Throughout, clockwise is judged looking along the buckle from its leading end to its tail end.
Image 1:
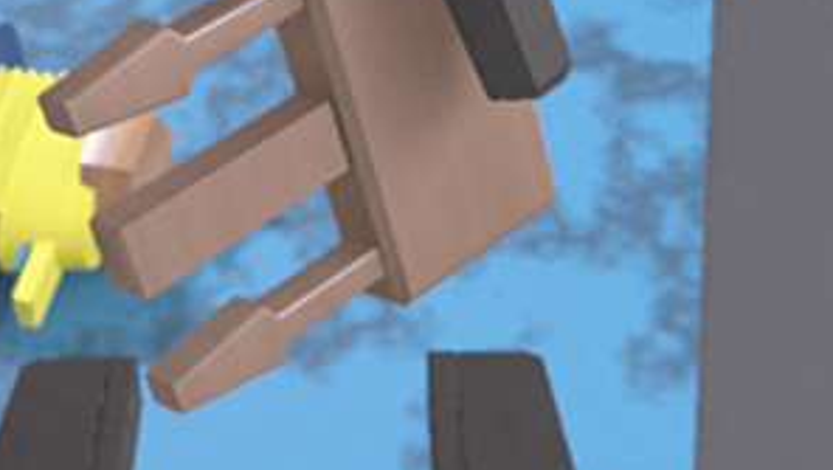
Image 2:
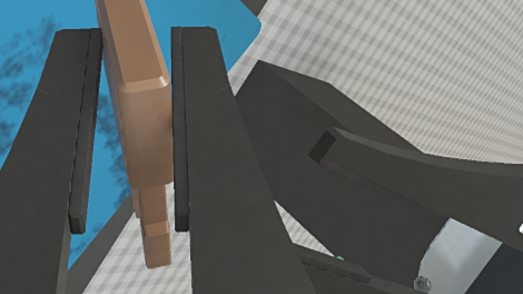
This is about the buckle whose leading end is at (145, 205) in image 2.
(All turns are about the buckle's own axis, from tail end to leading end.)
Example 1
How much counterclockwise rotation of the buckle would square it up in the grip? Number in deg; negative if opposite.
11
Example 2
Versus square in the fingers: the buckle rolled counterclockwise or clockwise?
Clockwise
